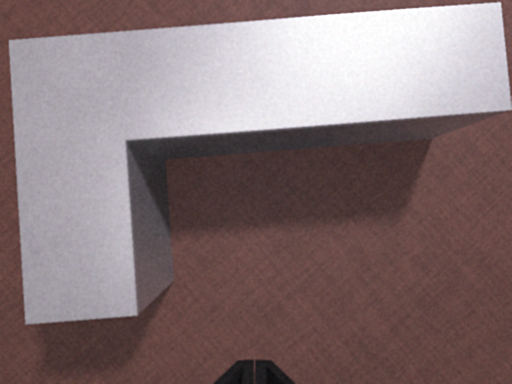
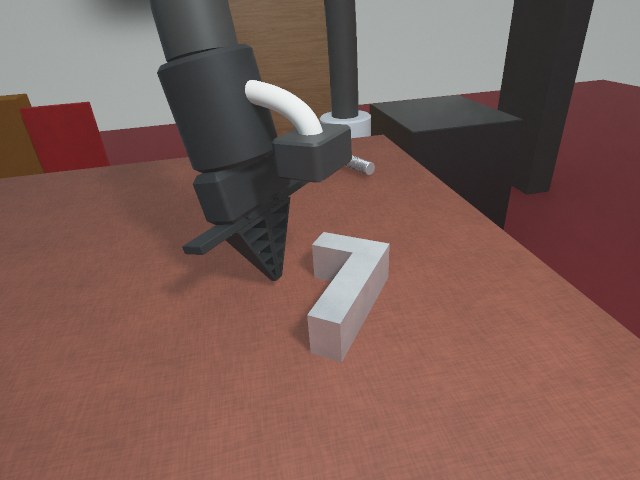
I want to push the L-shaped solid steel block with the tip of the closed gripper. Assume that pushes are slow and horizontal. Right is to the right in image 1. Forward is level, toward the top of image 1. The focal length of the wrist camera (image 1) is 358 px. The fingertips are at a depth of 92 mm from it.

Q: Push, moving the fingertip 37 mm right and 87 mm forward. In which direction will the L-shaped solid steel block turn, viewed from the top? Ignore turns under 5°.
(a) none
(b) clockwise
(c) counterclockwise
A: c

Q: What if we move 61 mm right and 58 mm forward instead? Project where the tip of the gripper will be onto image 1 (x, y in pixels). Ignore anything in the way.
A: (488, 141)
